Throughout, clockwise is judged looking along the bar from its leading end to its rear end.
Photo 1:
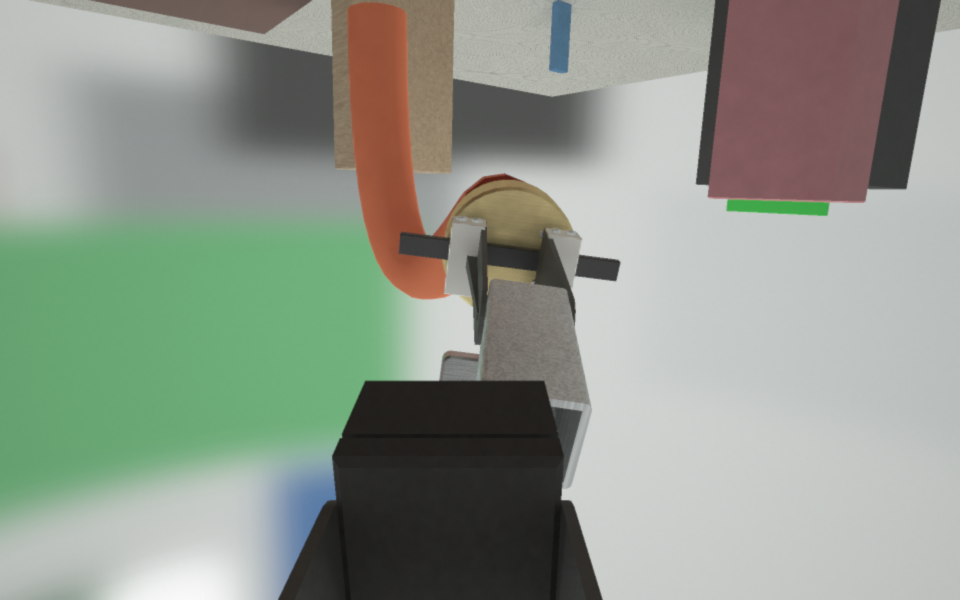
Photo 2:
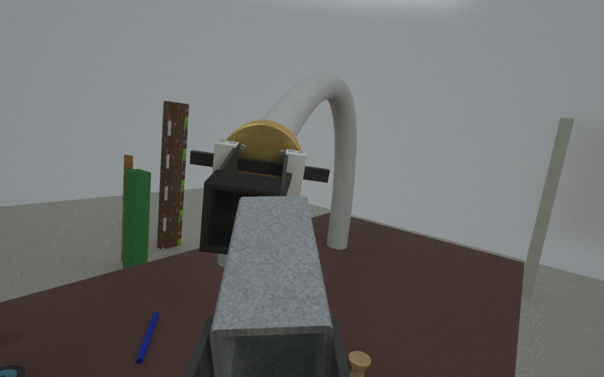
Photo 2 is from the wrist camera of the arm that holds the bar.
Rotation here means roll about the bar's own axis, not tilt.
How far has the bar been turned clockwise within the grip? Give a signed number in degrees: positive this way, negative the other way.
0
